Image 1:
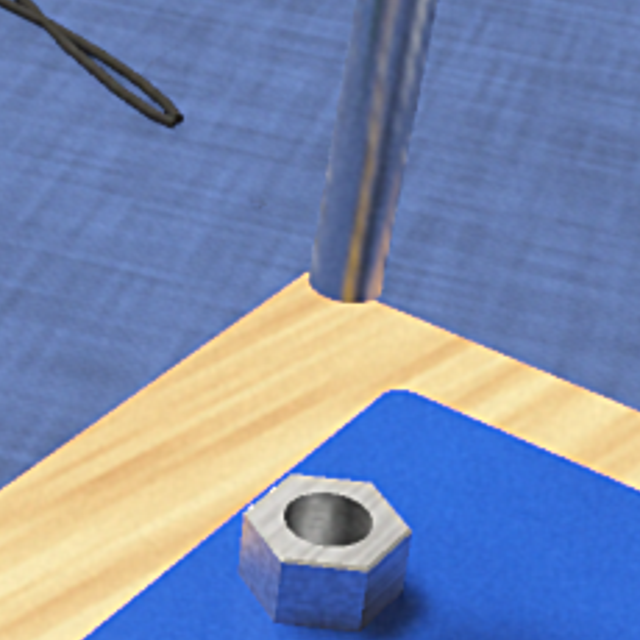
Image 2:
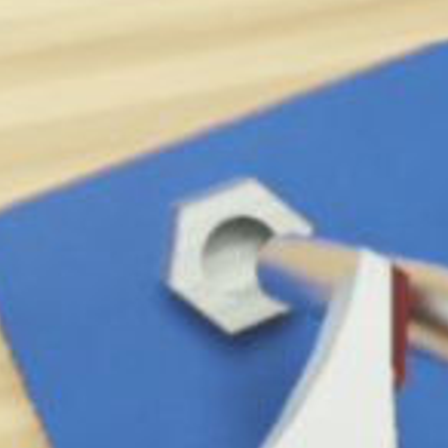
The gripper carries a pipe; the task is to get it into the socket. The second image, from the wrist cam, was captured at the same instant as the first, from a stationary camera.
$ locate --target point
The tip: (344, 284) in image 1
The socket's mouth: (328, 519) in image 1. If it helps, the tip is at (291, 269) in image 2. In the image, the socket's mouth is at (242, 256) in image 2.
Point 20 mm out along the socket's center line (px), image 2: (279, 268)
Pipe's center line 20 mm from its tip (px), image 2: (349, 286)
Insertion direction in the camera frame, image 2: [-0.30, -0.10, 0.95]
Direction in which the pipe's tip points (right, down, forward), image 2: [-0.35, -0.11, 0.93]
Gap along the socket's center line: 32 mm
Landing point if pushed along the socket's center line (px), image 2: (231, 250)
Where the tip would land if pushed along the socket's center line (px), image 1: (314, 519)
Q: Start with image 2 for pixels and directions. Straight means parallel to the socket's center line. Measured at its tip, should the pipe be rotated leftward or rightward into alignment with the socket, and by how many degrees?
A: Rightward, 3°
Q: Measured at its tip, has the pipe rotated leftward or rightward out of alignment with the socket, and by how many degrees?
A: Leftward, 3°
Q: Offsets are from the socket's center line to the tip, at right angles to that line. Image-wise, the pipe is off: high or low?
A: High
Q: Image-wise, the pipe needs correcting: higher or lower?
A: Lower
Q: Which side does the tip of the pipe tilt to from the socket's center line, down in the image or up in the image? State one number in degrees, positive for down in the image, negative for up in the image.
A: -1
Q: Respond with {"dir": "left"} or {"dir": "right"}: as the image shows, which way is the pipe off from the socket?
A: {"dir": "left"}
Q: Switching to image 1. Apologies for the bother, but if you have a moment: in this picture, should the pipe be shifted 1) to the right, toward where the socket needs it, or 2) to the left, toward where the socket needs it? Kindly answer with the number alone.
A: 1
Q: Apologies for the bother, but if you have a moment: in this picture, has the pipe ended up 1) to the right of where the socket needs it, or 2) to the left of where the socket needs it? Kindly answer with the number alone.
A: 2
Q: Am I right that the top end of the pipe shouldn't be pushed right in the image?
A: Yes
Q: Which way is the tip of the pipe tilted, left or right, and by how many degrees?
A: Left, 3 degrees
